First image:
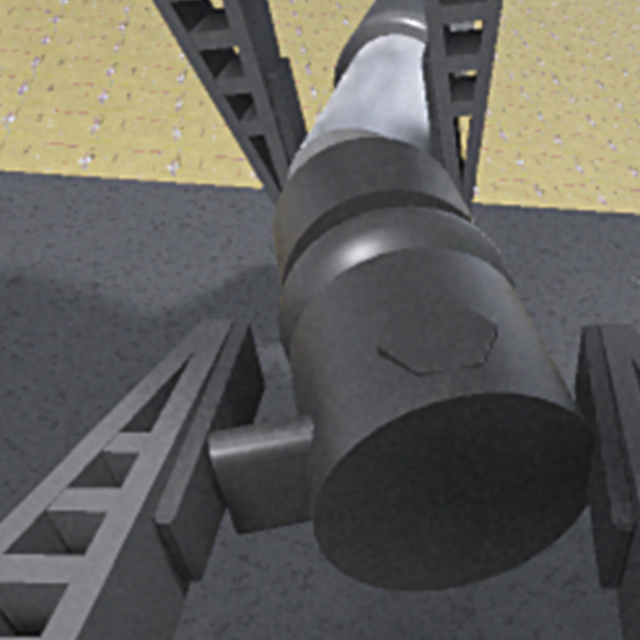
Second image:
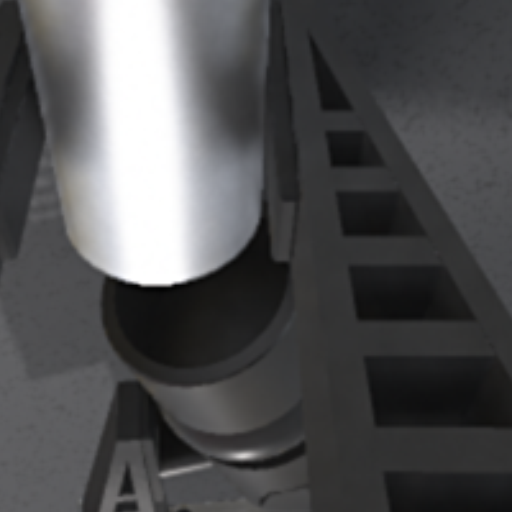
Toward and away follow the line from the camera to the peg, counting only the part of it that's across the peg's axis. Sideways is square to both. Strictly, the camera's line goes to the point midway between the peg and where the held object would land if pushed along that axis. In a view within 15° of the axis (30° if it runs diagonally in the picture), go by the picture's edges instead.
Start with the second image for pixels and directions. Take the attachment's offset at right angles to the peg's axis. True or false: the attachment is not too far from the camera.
True

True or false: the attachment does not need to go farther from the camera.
False

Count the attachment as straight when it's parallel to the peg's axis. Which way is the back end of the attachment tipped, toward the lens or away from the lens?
Away from the lens

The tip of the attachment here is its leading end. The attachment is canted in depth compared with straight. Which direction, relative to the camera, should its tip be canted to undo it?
Away from the camera

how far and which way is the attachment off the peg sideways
4 mm right

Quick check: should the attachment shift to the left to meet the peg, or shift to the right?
It should shift to the left.

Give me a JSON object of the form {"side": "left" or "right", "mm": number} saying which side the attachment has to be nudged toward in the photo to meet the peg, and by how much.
{"side": "left", "mm": 4}

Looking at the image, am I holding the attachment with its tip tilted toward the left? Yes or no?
Yes
